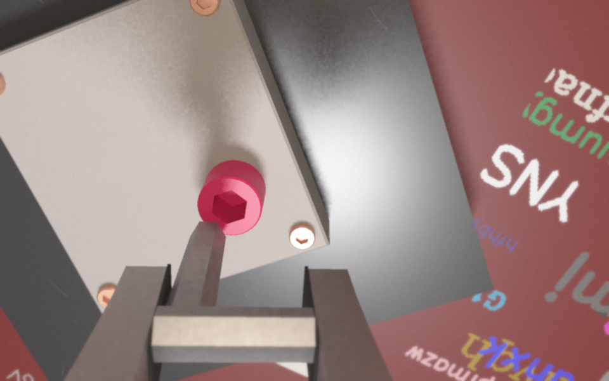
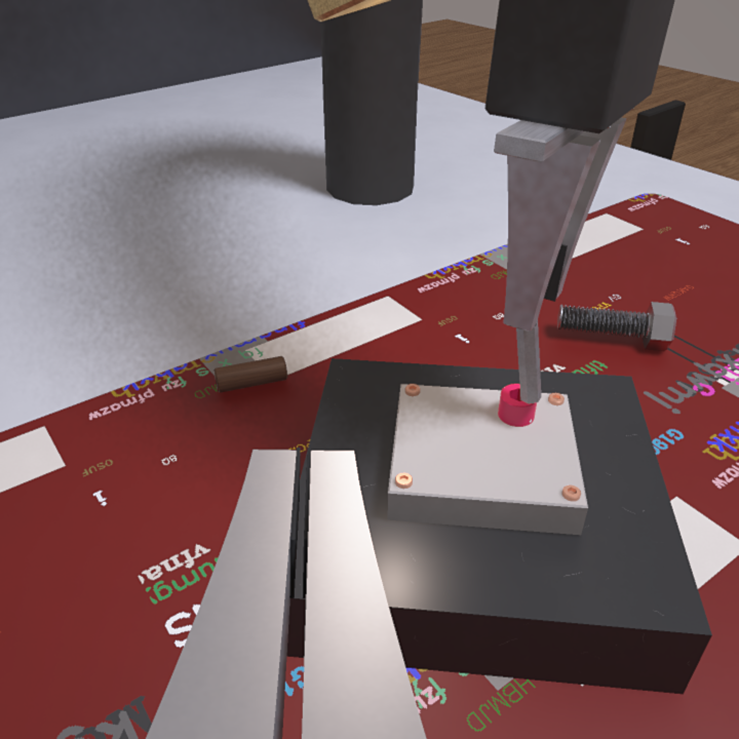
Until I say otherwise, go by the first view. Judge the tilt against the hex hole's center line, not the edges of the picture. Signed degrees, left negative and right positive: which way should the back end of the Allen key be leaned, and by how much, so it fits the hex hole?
-2°
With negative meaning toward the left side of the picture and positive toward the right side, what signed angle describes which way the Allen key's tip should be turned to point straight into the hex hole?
+2°
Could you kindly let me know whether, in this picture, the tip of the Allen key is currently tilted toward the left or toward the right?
The tip is tilted toward the left.
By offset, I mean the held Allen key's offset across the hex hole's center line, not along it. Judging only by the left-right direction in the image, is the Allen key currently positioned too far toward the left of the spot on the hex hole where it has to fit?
Yes
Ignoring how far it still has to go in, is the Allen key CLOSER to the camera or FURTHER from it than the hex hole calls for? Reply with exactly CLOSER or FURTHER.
FURTHER
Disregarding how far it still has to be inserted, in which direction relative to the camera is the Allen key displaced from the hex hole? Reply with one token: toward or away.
away
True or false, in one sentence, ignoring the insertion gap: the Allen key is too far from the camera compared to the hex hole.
True, it is too far from the camera.
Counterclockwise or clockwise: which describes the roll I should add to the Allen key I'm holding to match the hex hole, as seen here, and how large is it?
Counterclockwise, 23°.
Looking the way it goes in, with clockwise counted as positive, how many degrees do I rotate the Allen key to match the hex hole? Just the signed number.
-23
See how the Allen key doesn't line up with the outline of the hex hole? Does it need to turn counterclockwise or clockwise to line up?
counterclockwise
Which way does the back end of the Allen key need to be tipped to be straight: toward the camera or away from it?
The back end needs to be tipped away from the camera.
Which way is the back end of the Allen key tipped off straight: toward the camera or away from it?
The back end is tipped toward the camera.
